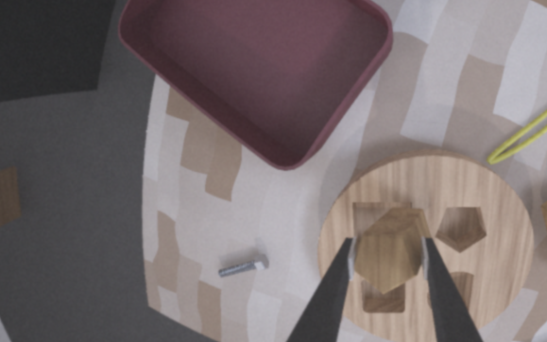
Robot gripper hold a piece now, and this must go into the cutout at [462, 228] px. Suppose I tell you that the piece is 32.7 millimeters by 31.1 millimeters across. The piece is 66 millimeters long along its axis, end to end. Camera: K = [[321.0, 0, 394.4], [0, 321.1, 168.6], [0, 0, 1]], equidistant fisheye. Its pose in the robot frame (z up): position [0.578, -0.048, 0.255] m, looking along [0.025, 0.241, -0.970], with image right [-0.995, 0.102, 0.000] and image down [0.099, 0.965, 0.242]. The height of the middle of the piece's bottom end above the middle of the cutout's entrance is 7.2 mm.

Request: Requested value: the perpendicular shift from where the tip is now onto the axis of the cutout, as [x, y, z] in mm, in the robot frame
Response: [-38.0, 8.4, 0.0]
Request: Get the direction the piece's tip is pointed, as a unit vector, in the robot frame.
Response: [-0.19, 0.18, -0.96]
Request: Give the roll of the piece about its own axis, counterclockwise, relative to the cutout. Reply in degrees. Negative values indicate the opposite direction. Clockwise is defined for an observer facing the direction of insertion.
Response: 0
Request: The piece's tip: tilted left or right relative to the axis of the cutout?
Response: right
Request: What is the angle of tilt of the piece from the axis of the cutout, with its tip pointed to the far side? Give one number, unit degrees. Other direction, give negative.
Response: 13
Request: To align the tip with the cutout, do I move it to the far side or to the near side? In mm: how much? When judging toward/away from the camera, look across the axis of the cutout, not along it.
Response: far side, 15.5 mm
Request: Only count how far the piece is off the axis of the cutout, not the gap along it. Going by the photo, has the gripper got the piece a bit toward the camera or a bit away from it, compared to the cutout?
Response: A bit toward the camera, 15.5 mm.
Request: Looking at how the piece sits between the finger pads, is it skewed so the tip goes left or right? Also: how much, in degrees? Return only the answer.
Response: right, 12°
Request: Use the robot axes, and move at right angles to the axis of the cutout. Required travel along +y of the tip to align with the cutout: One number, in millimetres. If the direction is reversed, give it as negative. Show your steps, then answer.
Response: Move right ≈ 35.6 mm, along [-0.98, -0.19, 0.00]
Move to the far side ≈ 15.5 mm, along [-0.19, 0.98, 0.00]
y: 35.6 × -0.19 + 15.5 × 0.98 = 8.4 mm
Answer: 8.4
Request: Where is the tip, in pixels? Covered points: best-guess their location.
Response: [407, 227]
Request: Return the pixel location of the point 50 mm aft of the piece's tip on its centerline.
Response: [390, 251]
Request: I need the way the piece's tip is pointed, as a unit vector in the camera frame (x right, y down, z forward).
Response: [0.21, -0.07, 0.97]
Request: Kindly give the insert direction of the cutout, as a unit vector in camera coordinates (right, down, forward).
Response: [0.00, -0.24, 0.97]
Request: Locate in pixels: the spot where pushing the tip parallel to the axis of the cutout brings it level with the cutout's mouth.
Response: [407, 223]
